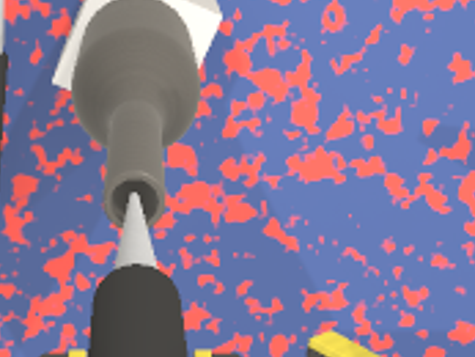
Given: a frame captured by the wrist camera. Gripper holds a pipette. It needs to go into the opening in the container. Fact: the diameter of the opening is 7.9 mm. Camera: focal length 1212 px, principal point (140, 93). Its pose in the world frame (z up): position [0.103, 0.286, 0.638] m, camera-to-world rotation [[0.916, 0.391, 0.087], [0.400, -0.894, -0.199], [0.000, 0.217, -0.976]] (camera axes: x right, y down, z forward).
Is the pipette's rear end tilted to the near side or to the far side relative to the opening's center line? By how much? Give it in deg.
Near side, 3 degrees
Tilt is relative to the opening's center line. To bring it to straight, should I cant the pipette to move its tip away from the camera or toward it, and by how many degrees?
Tip toward the camera, 3°
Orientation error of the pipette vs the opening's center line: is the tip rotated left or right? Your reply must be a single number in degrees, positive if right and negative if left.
-1
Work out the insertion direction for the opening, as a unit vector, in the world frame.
[0.00, 0.00, -1.00]
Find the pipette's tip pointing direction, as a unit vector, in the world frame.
[0.01, -0.05, -1.00]
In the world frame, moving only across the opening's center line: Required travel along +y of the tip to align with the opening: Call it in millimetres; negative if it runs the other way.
-1
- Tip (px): (134, 196)
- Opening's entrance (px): (134, 202)
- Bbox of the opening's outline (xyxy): [110, 179, 158, 225]
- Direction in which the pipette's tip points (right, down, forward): [-0.01, -0.17, 0.99]
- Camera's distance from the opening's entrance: 19.9 cm
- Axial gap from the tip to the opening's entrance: 0 mm
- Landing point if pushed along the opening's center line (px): (134, 196)
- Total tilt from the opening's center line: 3 degrees
